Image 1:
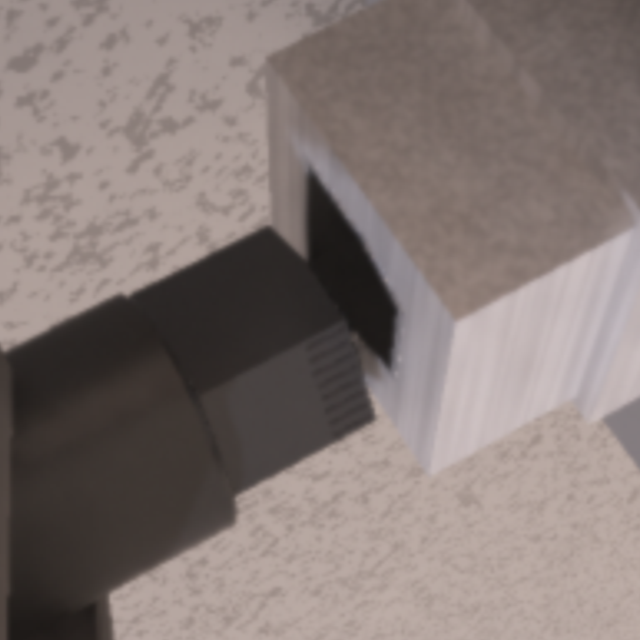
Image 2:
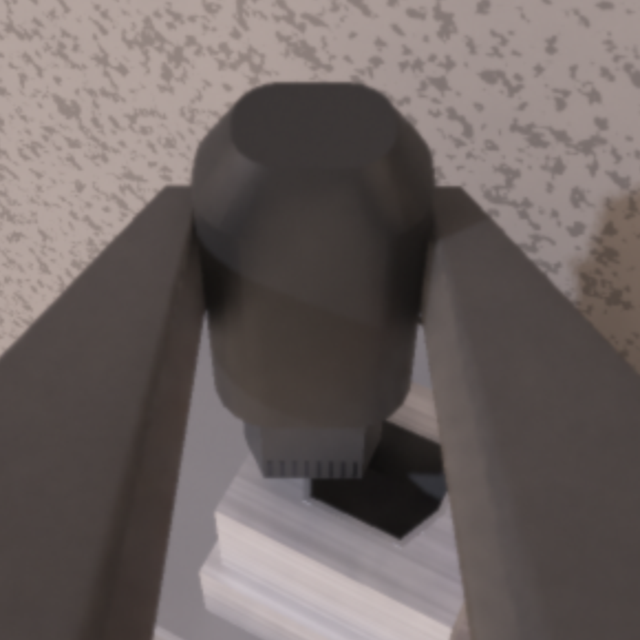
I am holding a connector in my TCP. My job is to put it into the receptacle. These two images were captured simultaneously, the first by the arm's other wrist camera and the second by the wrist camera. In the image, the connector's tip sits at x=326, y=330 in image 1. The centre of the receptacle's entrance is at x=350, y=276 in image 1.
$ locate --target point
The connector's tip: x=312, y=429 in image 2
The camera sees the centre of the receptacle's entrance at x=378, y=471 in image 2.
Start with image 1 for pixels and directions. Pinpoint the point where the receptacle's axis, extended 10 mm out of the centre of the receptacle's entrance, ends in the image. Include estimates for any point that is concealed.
x=238, y=334
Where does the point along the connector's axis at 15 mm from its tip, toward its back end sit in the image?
x=165, y=415
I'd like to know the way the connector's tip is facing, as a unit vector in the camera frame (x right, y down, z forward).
[0.89, -0.44, 0.16]
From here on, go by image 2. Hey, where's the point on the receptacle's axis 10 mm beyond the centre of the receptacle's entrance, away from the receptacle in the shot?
x=382, y=426
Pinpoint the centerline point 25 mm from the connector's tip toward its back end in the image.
x=313, y=302
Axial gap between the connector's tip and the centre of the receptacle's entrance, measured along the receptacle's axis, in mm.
1.8 mm
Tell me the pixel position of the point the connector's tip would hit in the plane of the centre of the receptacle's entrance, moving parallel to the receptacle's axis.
x=312, y=437
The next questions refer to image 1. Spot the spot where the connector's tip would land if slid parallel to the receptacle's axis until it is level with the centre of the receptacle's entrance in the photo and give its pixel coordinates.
x=345, y=321
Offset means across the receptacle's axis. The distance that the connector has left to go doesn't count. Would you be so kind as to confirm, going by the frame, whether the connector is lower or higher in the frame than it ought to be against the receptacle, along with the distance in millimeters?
Lower, 3.0 mm
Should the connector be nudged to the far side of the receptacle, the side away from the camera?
No
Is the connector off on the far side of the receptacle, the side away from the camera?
Yes
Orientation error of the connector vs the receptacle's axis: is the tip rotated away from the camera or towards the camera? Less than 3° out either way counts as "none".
none
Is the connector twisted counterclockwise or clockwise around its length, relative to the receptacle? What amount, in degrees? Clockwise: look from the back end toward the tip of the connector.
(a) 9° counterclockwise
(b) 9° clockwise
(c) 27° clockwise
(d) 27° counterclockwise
d
